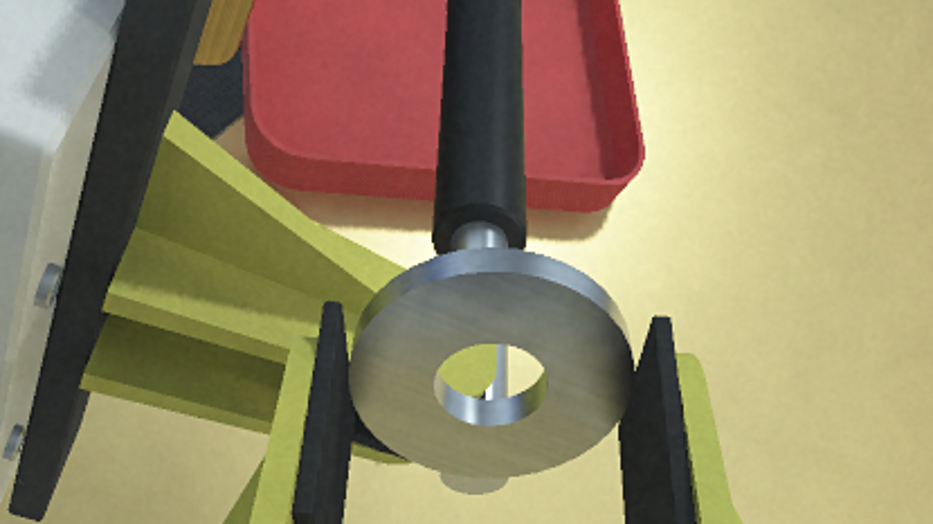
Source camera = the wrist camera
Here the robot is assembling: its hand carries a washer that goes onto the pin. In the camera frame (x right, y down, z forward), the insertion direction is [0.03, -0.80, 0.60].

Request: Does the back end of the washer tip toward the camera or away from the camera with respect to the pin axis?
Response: toward
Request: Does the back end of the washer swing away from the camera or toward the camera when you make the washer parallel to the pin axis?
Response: away
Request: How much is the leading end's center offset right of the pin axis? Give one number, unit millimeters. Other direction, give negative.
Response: 1.9
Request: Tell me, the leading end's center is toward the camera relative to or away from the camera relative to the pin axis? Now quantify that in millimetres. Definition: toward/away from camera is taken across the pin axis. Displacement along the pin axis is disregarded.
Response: toward, 32.5 mm
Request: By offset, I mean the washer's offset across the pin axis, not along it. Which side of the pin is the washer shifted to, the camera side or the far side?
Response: The camera side, 32.5 mm.
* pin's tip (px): [474, 476]
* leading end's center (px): [490, 360]
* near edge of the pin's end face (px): [474, 456]
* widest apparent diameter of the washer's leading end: 278 px
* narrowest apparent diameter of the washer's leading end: 205 px
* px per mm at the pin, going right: 6.7
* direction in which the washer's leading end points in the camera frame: [0.02, -0.72, 0.69]
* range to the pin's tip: 13.7 cm
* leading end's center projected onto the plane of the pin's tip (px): [490, 328]
